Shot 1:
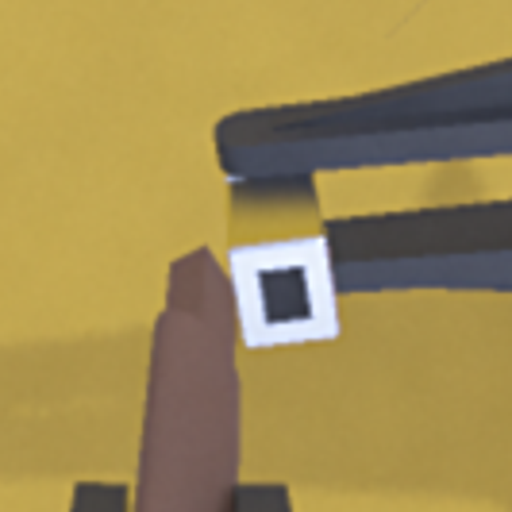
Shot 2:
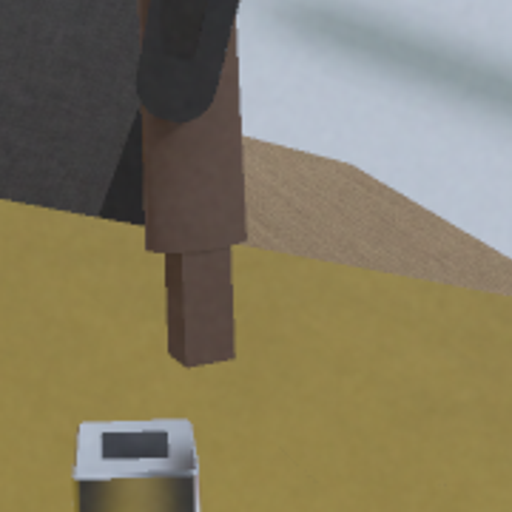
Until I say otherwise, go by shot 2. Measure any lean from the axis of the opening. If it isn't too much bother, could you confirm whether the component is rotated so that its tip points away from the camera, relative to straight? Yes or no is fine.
No

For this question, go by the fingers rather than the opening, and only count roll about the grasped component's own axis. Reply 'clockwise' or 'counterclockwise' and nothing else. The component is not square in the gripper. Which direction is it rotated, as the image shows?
counterclockwise

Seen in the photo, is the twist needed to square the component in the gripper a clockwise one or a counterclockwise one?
It's a clockwise twist.

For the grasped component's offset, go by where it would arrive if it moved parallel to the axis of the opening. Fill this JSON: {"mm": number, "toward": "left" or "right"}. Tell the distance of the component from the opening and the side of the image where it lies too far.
{"mm": 8.2, "toward": "right"}

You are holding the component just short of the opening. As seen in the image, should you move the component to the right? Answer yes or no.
No

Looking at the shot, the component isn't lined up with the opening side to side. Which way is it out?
Right

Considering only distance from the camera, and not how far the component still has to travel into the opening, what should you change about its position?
Move it closer to the camera

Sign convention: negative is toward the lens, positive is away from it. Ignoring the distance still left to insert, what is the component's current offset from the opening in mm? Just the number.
8.9

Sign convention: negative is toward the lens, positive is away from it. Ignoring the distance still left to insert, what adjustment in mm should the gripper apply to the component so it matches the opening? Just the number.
-8.9

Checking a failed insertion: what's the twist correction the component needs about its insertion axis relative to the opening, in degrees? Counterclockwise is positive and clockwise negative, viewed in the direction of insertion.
-22°

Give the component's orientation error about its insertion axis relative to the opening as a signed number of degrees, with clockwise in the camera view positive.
-22°

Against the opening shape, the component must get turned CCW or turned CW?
CW
